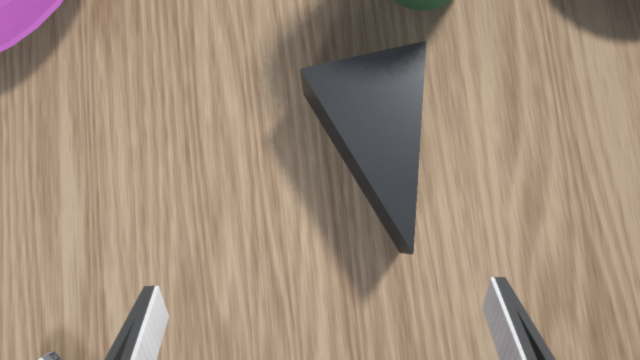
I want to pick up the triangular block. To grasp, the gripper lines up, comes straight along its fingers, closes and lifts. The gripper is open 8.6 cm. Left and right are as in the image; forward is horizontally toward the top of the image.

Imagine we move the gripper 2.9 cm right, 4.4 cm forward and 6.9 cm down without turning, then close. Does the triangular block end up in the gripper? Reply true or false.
false

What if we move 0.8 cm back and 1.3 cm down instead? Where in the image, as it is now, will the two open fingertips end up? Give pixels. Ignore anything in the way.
(178, 324) and (471, 316)

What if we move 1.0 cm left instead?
(126, 301) and (447, 293)

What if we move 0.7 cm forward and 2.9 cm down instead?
(194, 269) and (454, 262)
